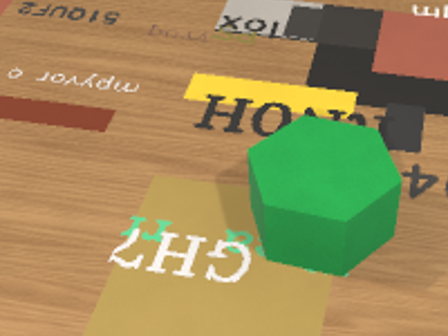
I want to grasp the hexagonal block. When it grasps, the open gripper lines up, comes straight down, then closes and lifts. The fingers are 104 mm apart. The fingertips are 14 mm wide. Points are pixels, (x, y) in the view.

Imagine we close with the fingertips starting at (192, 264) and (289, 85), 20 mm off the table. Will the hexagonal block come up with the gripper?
No.
